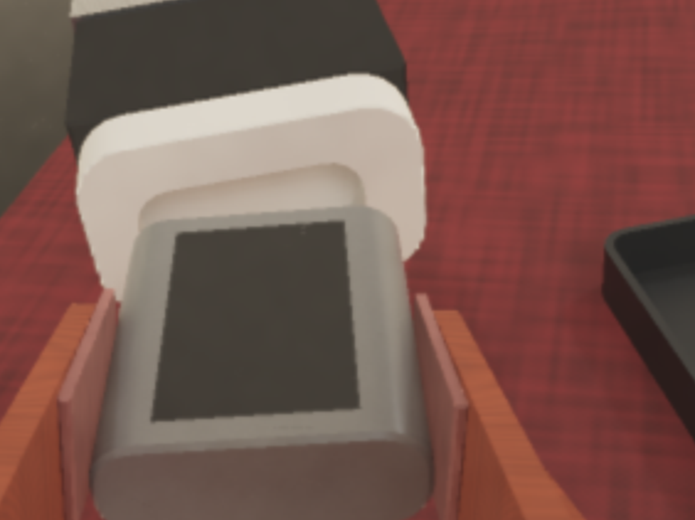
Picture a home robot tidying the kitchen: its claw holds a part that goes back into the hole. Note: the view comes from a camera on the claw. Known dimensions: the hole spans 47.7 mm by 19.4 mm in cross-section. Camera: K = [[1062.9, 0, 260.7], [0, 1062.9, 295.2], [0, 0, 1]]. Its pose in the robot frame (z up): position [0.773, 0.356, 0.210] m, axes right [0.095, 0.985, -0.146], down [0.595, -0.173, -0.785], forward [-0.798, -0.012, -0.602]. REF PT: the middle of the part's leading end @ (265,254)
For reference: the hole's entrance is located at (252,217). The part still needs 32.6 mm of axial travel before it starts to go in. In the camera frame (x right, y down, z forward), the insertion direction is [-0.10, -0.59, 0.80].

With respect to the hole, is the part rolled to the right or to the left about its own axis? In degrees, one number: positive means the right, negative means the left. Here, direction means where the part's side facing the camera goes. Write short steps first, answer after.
Across its leading end, its midline runs from (138,263) to (394,244)
Matched to the hole, that would run from (140,267) to (394,239)
So it's rolled about 3° to the right
So: +3
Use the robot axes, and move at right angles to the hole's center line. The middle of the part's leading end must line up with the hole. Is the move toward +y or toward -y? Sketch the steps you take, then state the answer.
Move to the right ≈ -1.2 mm, along [0.00, 1.00, -0.01]
Move away from the viewer ≈ 12.9 mm, along [0.00, -0.01, -1.00]
y: -1.2 × 1.0 + 12.9 × -0.01 = -1.3 mm
So: -y
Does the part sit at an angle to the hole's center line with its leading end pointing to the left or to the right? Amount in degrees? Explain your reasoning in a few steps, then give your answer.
Leading end at (265,254)
50 mm back along its center line: (261,463)
If it were straight, that would be at (301,456)
The difference has a component of 40.0 px to the left
At about 7.18 px/mm, that's 40.0 / 7.18 = 5.6 mm
Its back end leans asin(5.6 / 50) = 6° that way, so its leading end points to the right
So: right, 6 degrees
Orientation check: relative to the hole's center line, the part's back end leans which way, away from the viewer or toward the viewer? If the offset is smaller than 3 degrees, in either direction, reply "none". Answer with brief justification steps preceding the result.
Leading end at (265,254)
50 mm back along its center line: (261,463)
If it were straight, that would be at (301,456)
The difference has a component of 1.8 px away from the viewer
At about 5.06 px/mm, that's 1.8 / 5.06 = 0.4 mm
Its back end leans asin(0.4 / 50) = 0° that way
So: none
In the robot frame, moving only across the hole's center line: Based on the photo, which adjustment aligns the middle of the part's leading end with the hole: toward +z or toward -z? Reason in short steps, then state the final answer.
Move to the right ≈ -1.2 mm, along [0.00, 1.00, -0.01]
Move away from the viewer ≈ 12.9 mm, along [0.00, -0.01, -1.00]
z: -1.2 × -0.01 + 12.9 × -1.0 = -12.9 mm
So: -z
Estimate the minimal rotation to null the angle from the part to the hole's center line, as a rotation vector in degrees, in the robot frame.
[0, 0, 6]
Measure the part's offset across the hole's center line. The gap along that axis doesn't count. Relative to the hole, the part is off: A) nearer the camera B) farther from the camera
A
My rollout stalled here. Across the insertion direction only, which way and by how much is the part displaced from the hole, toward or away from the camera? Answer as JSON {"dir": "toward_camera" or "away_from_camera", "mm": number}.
{"dir": "toward_camera", "mm": 12.9}
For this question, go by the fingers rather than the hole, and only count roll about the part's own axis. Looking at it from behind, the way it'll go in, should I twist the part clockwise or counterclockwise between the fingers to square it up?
clockwise
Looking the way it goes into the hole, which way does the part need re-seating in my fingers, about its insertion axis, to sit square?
Clockwise
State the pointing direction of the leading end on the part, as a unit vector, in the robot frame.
[-0.99, 0.11, 0.01]
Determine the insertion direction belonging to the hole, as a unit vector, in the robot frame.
[-1.00, 0.00, 0.00]
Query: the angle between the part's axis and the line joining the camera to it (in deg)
36 degrees
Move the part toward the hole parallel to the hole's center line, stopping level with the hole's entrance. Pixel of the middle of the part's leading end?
(249,162)
